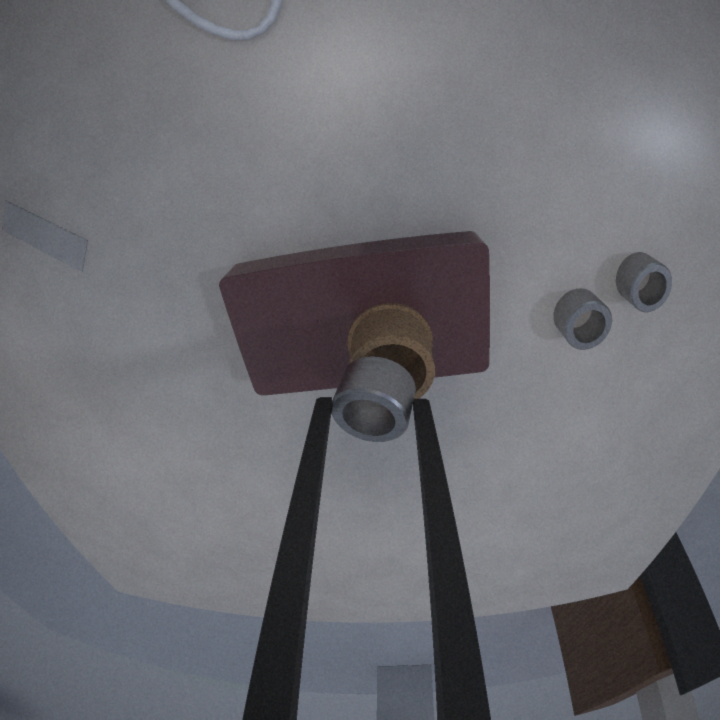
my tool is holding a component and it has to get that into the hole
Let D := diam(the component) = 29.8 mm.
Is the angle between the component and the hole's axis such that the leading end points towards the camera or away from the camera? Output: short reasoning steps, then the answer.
Leading end at (378, 385)
10 mm back along its center line: (373, 403)
If it were straight, that would be at (378, 400)
The difference has a component of 3.0 px away from the camera
At about 2.05 px/mm, that's 3.0 / 2.05 = 1.5 mm
Its back end leans asin(1.5 / 10) = 9° that way, so its leading end points towards the camera
Final answer: towards
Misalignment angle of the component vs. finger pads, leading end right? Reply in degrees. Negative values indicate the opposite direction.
12
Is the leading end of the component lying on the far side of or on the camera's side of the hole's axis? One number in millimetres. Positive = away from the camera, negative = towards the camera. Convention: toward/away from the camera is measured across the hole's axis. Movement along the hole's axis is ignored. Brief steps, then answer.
Leading end at (378, 385), hole at (391, 374)
Gap along the axis ≈ 13.8 mm
Pushed straight in, it lands at (378, 366)
Its miss has a component of 8.3 px towards the camera
Scale that way ≈ 1.93 px/mm
Offset = 8.3 / 1.93 = 4.3 mm
Final answer: -4.3
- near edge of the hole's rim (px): (391, 344)
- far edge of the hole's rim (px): (392, 401)
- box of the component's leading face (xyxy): [342, 356, 415, 410]
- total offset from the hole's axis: 7.1 mm
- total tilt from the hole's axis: 15 deg
